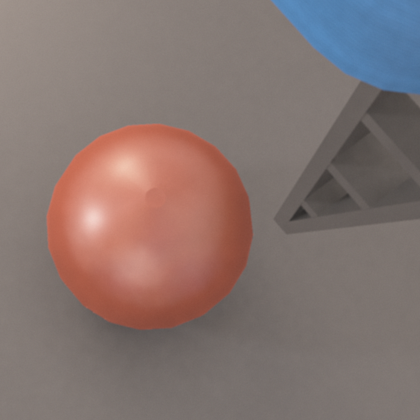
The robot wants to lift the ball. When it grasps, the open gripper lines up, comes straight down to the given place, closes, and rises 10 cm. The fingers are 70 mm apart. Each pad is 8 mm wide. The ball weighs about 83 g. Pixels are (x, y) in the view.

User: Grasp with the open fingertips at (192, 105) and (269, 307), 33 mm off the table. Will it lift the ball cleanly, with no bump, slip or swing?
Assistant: No.
